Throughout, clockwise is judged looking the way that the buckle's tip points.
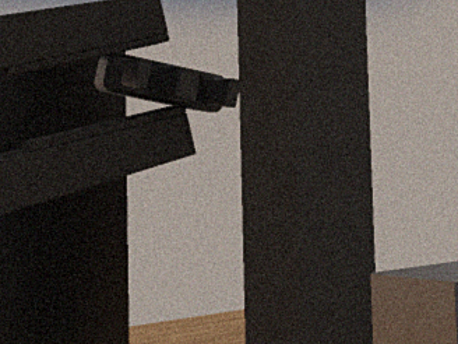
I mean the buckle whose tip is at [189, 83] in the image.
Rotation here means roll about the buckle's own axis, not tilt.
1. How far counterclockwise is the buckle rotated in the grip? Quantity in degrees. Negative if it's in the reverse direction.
25
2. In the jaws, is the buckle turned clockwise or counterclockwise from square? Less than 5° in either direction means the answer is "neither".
Counterclockwise
